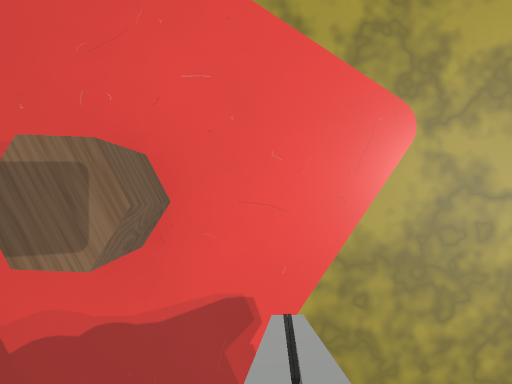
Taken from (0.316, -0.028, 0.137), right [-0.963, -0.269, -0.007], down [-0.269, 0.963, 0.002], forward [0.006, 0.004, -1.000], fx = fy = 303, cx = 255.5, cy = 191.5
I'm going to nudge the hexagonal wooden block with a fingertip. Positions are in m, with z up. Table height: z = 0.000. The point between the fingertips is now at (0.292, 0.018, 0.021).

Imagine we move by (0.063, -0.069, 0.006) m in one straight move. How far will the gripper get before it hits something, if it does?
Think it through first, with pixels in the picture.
Path of the gripper's tip: (286, 325) to (173, 103)
Height above the table: 0.021 m to 0.027 m
Nothing is in the way.
Answer: All the way
